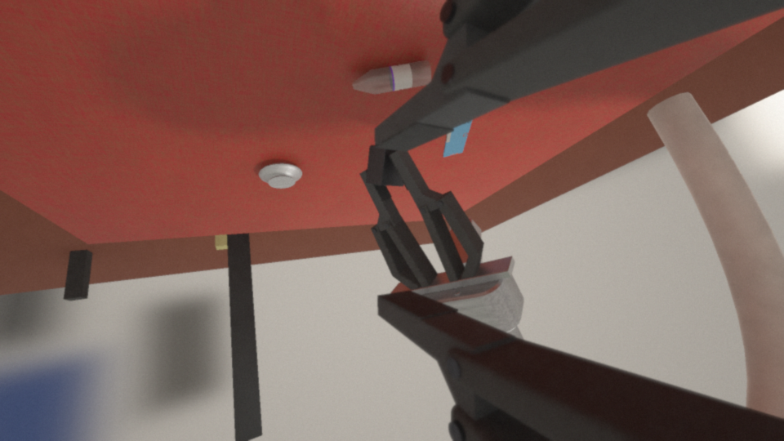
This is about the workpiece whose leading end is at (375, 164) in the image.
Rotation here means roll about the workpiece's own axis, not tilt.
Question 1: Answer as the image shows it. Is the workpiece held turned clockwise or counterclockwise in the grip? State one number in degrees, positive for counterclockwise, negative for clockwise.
-29
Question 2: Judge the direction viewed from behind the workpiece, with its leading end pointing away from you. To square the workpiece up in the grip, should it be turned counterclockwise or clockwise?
Clockwise
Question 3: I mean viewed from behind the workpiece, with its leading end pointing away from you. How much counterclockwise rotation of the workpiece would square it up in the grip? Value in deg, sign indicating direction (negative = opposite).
-29
